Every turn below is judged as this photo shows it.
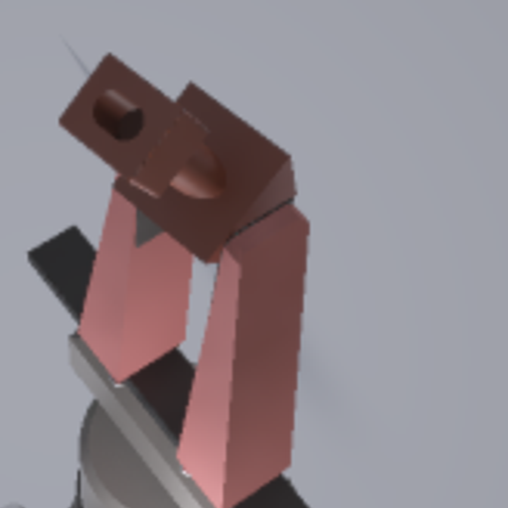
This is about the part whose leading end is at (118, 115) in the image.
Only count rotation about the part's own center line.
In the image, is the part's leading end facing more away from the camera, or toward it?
Toward

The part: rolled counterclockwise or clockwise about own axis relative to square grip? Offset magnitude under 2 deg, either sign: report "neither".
Counterclockwise

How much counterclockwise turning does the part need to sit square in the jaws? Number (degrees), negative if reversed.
-8
